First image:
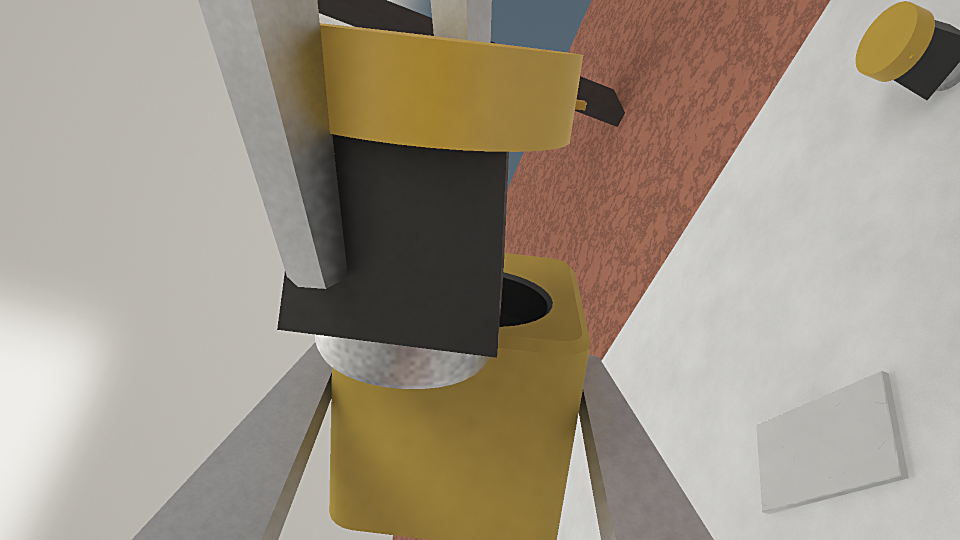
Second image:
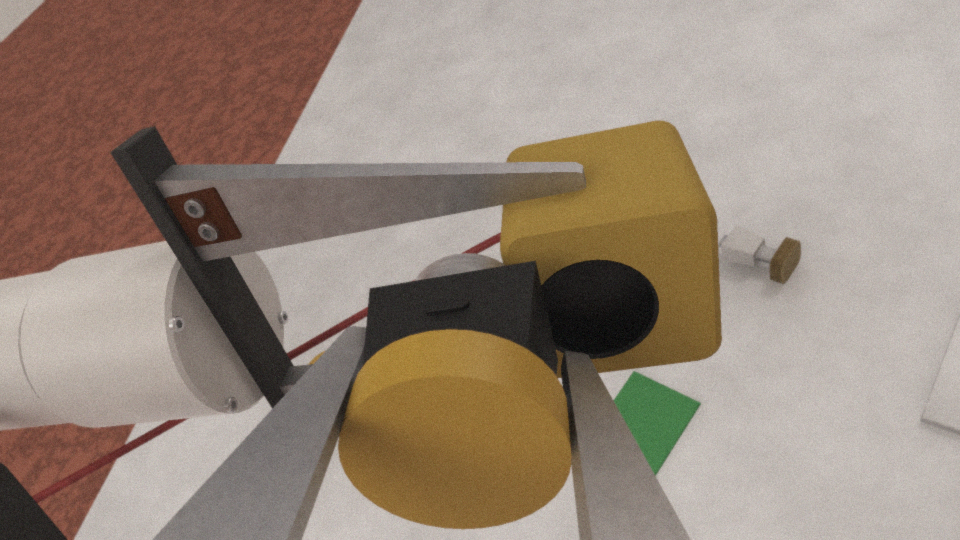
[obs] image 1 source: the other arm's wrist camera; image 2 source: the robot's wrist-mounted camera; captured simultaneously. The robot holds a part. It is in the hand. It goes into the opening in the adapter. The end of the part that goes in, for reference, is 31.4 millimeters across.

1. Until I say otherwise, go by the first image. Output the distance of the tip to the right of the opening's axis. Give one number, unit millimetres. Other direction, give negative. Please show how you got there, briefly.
Tip at [405, 346], opening at [478, 294]
Gap along the axis ≈ 1.6 mm
Pushed straight in, it lands at [404, 354]
Its miss has a component of 67.3 px to the left
Scale that way ≈ 4.96 px/mm
Offset = 67.3 / 4.96 = 13.6 mm
Answer: -13.6

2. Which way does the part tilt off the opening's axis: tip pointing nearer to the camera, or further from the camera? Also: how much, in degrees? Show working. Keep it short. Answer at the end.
Tip at [405, 346]
50 mm back along its center line: [429, 53]
If it were straight, that would be at [423, 52]
The difference has a component of 0.4 px further from the camera
At about 0.5 px/mm, that's 0.4 / 0.5 = 0.8 mm
Its back end leans asin(0.8 / 50) = 1° that way, so its tip points nearer to the camera
Answer: 1 deg nearer

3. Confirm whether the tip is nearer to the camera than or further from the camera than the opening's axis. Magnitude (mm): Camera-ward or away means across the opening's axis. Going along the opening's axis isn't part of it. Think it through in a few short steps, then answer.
The first image: tip at [405, 346], opening at [478, 294]
The second image: tip at [469, 299], opening at [594, 311]
Let g be the gap along the axis, d the offset away from the first image's camera, and s the offset to the right in the first image
s ≈ -13.6 mm
In the first image it looks -10.6 mm out along the axis: 0.92 g + 0.38 d + 0.02 s = -10.6
In the second image it looks -32.2 mm across the axis (right is positive): 0.99 d + 0.1 s = -32.2
Solving: g = 1.6 mm, d = -31.2 mm
Answer: 31.2 mm nearer
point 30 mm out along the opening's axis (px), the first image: [491, 161]
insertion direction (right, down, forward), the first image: [-0.10, 0.93, 0.35]
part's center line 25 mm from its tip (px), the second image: [463, 365]
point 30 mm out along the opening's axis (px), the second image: [605, 392]
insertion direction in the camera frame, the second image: [0.06, -0.57, 0.82]
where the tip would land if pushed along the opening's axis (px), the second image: [469, 296]

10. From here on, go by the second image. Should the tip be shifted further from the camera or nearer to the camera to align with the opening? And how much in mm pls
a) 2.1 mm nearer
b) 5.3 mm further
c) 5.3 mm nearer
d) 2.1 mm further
b

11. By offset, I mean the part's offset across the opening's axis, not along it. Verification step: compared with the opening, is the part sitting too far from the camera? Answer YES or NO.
NO
